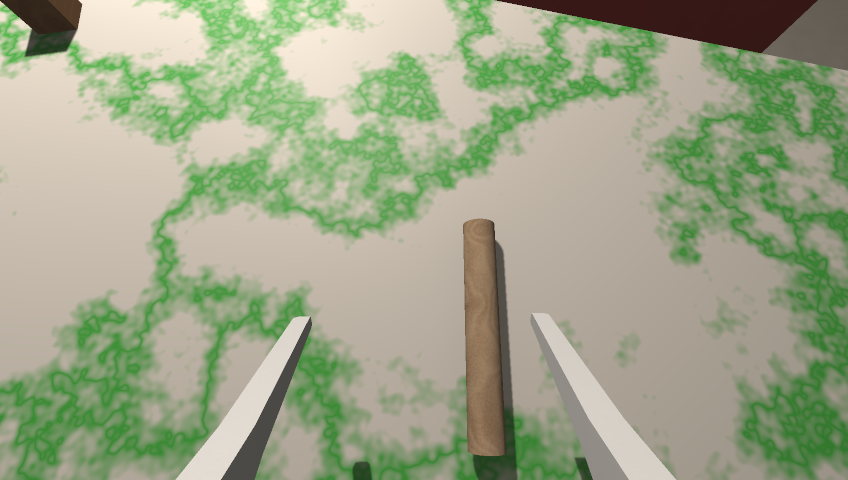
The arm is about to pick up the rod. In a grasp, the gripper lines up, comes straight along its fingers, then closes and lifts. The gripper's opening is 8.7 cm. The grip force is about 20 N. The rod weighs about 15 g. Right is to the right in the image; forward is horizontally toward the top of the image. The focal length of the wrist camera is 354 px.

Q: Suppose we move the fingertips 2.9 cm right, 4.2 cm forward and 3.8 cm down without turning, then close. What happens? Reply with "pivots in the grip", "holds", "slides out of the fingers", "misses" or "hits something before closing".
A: holds

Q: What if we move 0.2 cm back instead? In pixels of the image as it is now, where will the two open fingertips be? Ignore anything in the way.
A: [310, 324] and [530, 321]

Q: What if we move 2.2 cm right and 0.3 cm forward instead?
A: [367, 312] and [585, 309]
